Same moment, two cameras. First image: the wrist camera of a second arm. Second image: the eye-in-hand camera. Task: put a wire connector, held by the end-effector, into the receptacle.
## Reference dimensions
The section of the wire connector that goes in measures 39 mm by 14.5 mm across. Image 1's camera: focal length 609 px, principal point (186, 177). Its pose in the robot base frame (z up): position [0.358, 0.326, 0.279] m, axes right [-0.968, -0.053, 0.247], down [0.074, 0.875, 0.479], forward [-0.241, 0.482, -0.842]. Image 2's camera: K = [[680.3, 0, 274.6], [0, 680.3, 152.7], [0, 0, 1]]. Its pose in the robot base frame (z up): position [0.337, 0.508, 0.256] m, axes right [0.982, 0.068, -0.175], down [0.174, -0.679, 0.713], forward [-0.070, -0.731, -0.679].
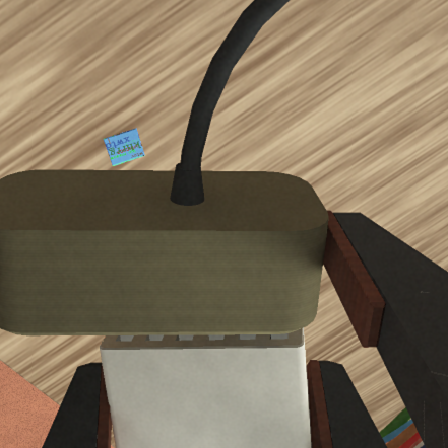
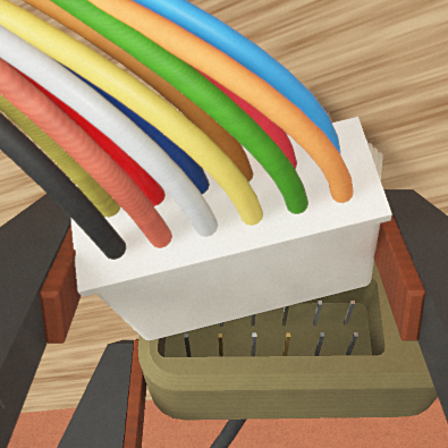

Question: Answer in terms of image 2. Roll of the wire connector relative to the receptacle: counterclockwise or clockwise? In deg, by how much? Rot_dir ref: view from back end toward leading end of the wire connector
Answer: 12° counterclockwise

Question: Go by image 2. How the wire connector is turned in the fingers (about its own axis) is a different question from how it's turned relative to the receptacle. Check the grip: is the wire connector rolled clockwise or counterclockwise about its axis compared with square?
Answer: Counterclockwise

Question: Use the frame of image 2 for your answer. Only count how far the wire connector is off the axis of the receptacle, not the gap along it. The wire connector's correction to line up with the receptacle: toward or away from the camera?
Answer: Toward

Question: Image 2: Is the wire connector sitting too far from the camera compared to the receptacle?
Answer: Yes

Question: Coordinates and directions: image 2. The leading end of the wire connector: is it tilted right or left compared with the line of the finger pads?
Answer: Right

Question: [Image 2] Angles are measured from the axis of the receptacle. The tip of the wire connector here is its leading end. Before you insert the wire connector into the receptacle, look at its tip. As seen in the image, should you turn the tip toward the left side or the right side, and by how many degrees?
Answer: The left side, 7 degrees

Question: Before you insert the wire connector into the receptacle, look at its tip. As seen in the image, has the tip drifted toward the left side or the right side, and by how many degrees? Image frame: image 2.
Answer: The right side, 7 degrees

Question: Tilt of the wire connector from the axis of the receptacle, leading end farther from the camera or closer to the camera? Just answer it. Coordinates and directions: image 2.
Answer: Farther

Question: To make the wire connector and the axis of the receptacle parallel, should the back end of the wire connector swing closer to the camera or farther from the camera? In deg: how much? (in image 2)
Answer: 8° farther

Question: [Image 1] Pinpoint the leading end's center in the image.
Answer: (202, 327)

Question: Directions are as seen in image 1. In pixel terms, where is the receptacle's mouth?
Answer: (184, 301)

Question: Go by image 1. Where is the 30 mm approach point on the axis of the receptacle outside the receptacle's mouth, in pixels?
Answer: (180, 427)

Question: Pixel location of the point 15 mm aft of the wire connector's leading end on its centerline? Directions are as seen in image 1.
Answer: (210, 393)

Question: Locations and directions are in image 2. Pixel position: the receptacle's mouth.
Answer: (271, 315)

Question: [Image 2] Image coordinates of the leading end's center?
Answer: (250, 272)

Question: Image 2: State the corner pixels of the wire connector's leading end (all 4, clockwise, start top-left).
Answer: (131, 260), (349, 206), (373, 284), (143, 342)

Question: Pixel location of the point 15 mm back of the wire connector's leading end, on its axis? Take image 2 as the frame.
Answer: (239, 240)

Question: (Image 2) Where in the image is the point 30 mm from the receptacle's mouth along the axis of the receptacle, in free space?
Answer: (281, 233)

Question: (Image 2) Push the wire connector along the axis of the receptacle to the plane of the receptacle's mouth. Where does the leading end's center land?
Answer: (249, 293)

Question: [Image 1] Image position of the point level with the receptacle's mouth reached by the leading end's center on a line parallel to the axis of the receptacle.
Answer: (204, 289)
